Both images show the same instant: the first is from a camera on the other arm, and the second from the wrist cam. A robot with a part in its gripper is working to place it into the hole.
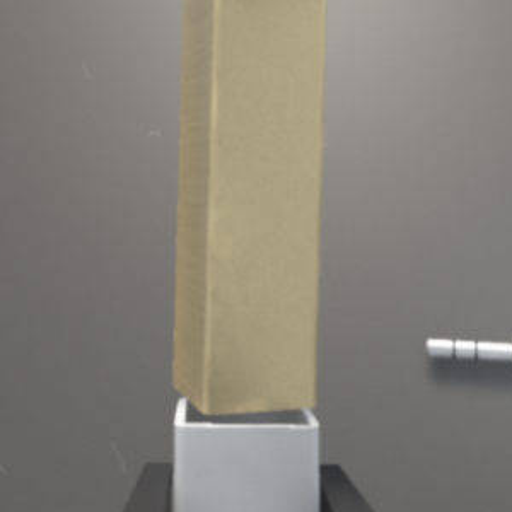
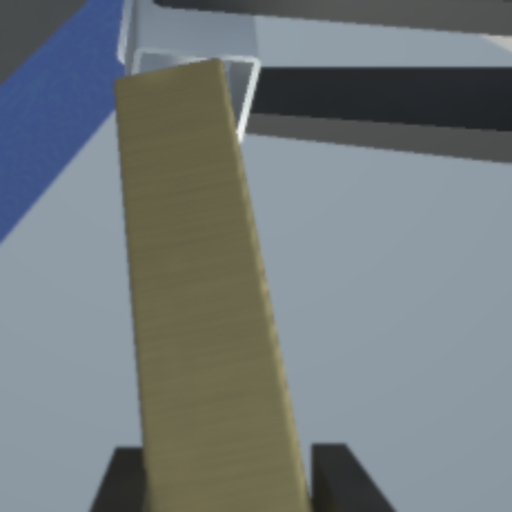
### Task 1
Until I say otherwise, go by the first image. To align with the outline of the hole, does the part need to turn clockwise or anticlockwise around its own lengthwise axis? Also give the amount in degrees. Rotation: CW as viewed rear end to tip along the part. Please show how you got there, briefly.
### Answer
Across its tip, its midline runs from [186, 398] to [294, 392]
Matched to the hole, that would run from [184, 393] to [299, 396]
So it's rolled about 18° anticlockwise
Answer: Clockwise, 18°
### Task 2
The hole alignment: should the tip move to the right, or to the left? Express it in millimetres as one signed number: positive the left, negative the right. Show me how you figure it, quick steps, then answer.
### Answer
Tip at [241, 395], hole at [244, 411]
Gap along the axis ≈ 2.3 mm
Pushed straight in, it lands at [241, 408]
Its miss has a component of 2.4 px to the left
Scale that way ≈ 5.82 px/mm
Offset = 2.4 / 5.82 = 0.4 mm
Answer: -0.4
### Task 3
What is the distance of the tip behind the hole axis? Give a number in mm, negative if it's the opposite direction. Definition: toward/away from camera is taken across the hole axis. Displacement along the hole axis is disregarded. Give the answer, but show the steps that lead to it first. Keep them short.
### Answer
The first image: tip at [241, 395], hole at [244, 411]
The second image: tip at [176, 107], hole at [190, 98]
Let g be the gap along the axis, d the offset away from the first image's camera, and s the offset to the right in the first image
s ≈ -0.4 mm
In the first image it looks 2.7 mm out along the axis: 0.98 g + 0.2 d = 2.7
In the second image it looks -2.5 mm across the axis (right is positive): -0.98 d + 0.22 s = -2.5
Solving: g = 2.3 mm, d = 2.5 mm
Answer: 2.5
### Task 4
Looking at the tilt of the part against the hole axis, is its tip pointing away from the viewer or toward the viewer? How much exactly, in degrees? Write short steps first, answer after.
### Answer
Tip at [241, 395]
50 mm back along its center line: [249, 107]
If it were straight, that would be at [243, 110]
The difference has a component of 3.3 px toward the viewer
At about 0.86 px/mm, that's 3.3 / 0.86 = 3.8 mm
Its rear end leans asin(3.8 / 50) = 4° that way, so its tip points away from the viewer
Answer: Away, 4°
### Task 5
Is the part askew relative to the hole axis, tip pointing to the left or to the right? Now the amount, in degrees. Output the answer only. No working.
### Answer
Left, 1°
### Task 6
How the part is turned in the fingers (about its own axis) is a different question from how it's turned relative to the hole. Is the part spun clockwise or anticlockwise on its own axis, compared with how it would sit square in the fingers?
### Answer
Anticlockwise
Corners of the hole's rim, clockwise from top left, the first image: [186, 399], [297, 400], [311, 425], [182, 424]
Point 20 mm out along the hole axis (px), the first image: [244, 293]
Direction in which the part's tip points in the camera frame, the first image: [-0.03, 1.00, 0.00]
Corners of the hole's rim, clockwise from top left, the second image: [141, 52], [254, 62], [234, 141], [129, 133]
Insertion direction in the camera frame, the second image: [-0.04, -0.65, 0.76]
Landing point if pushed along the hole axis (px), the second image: [176, 98]
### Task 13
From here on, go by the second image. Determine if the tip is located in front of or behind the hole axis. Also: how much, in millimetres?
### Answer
In front, 0.1 mm
